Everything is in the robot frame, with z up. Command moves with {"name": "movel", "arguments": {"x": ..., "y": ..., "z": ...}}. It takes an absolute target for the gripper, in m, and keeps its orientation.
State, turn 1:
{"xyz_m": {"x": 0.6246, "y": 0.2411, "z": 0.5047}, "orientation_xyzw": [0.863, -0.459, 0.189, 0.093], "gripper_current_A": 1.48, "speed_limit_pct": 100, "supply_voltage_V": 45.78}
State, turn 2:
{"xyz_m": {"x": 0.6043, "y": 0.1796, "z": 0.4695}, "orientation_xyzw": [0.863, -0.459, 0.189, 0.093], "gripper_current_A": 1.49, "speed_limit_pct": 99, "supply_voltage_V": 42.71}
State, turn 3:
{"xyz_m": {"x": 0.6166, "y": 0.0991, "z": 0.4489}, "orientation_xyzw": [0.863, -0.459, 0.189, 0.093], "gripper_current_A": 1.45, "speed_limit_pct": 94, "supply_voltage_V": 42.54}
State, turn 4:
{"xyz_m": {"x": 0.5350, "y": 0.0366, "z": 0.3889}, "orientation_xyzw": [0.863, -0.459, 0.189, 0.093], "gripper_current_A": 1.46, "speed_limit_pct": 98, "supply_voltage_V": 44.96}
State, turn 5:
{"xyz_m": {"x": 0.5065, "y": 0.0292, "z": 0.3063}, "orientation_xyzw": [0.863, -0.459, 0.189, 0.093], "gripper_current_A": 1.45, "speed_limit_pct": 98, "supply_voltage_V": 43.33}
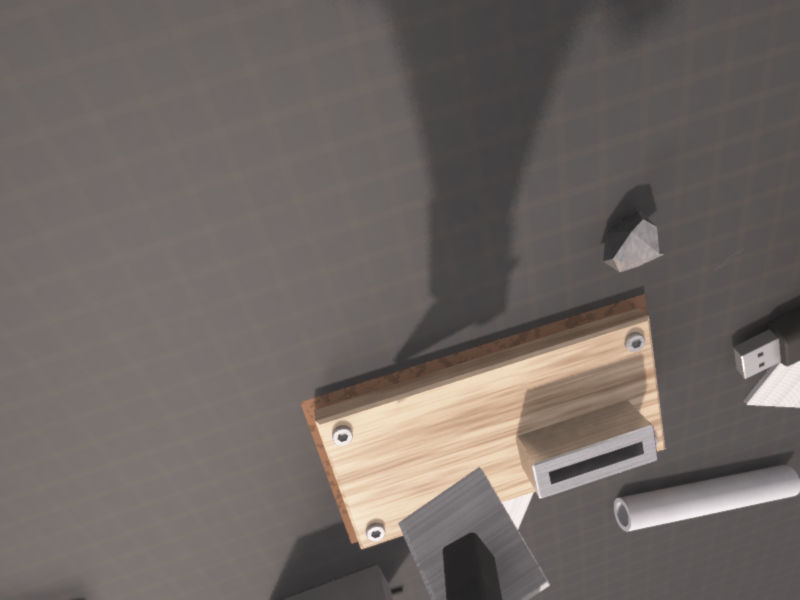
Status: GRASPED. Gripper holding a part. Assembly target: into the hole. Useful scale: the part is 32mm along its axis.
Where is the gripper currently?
{"x": 0.5065, "y": 0.0292, "z": 0.3063}
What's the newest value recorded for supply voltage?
43.33 V
